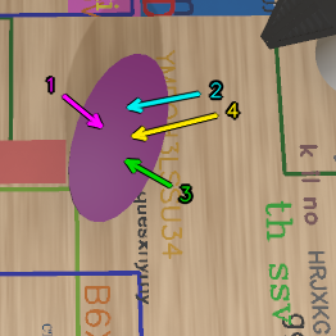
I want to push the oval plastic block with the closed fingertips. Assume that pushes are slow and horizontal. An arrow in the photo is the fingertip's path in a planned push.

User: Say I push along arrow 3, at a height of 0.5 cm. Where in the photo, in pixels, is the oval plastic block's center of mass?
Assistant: (117, 138)

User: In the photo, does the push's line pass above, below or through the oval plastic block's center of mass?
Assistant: Below it

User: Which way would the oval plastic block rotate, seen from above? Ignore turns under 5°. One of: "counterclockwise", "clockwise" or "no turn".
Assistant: clockwise
